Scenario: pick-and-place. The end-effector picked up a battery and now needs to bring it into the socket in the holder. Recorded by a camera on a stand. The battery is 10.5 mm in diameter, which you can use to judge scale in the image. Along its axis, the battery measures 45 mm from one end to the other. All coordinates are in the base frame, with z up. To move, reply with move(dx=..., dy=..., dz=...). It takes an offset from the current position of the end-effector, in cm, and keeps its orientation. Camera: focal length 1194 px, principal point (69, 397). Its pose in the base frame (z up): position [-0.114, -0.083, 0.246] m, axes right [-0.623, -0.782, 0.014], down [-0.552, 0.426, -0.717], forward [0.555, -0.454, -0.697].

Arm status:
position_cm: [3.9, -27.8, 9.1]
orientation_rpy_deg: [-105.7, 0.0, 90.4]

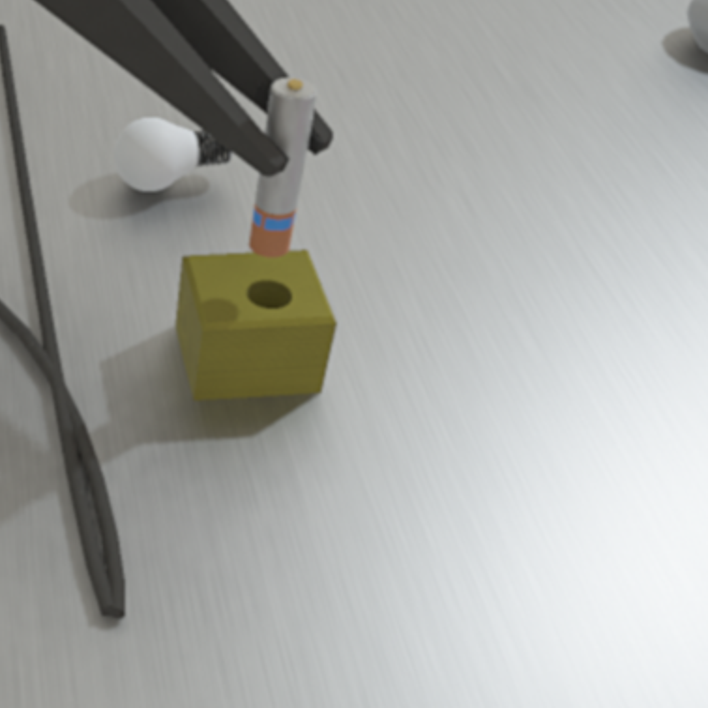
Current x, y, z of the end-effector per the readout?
[3.9, -27.8, 9.1]
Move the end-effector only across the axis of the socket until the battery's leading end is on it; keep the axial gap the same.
move(dx=-0.3, dy=0.0, dz=0.0)
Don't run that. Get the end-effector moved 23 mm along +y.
move(dx=0.0, dy=2.3, dz=0.0)
